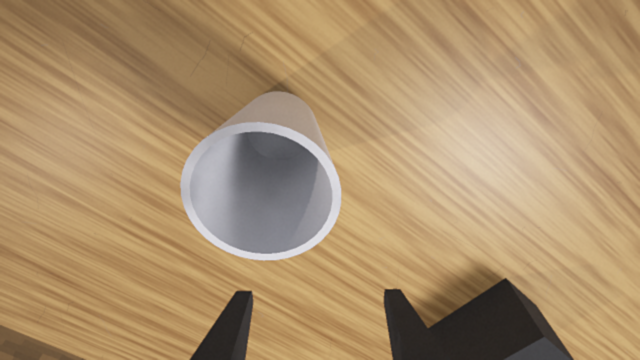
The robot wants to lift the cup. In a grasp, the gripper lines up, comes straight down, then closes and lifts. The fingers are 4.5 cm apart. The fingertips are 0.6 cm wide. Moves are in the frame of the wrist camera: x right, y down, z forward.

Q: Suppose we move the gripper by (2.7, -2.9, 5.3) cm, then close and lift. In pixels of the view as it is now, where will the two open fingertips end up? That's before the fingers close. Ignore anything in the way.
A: (328, 201) and (419, 200)

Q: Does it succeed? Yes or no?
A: No
